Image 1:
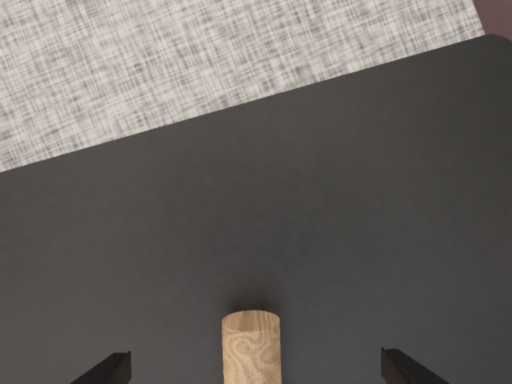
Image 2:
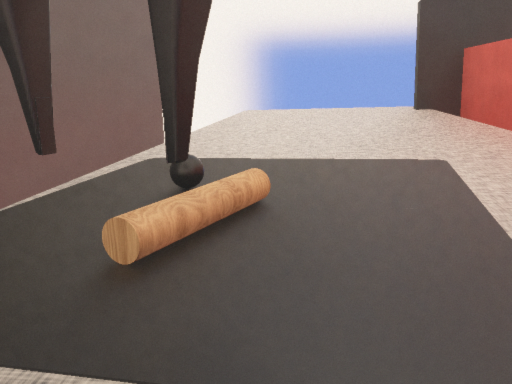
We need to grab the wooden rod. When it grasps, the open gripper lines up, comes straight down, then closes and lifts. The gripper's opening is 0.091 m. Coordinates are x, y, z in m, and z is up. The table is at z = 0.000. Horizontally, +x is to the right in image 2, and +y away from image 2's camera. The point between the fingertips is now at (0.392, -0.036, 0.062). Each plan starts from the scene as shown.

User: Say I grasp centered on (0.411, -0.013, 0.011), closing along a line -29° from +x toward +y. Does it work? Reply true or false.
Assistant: true

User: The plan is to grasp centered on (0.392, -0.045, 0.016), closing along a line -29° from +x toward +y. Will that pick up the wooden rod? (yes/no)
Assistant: no

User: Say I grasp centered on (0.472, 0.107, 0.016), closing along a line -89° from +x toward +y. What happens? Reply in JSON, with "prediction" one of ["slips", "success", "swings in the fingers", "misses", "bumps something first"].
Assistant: {"prediction": "slips"}

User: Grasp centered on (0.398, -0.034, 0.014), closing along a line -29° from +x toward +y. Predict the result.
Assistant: It's held firmly, and lifts cleanly.

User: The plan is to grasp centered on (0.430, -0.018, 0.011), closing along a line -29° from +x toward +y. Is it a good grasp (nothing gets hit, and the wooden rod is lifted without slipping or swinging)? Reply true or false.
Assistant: true

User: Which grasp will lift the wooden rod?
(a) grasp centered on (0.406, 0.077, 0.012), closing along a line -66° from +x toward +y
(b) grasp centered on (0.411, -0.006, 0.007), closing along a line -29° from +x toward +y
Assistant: (b)
